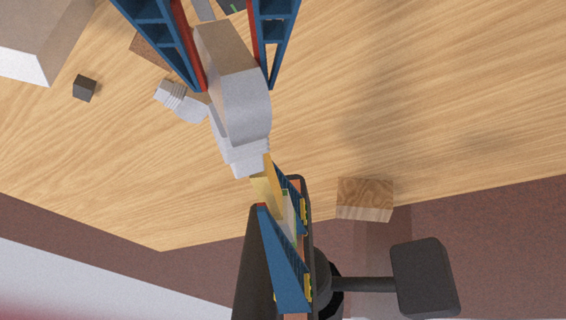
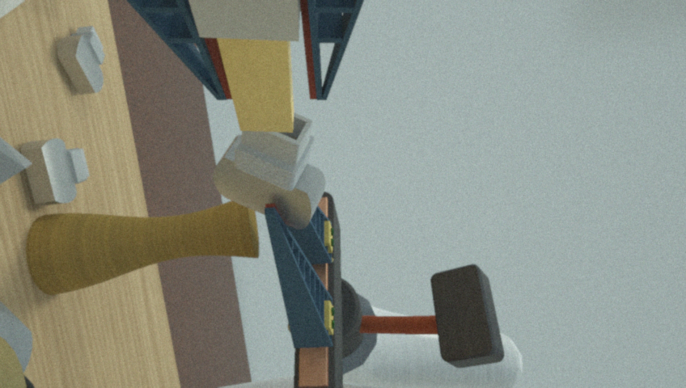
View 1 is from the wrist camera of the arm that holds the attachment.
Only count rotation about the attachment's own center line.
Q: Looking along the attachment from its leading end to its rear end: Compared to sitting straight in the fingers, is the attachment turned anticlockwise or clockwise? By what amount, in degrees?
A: 22° clockwise
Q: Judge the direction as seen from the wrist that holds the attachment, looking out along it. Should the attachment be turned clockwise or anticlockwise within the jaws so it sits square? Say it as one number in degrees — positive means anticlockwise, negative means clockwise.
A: -22
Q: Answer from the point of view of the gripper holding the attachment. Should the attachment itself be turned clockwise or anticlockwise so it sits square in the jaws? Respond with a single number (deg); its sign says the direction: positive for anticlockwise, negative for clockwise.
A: -22
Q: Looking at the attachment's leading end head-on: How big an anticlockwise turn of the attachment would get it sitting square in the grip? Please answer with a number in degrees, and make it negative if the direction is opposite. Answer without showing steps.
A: 22
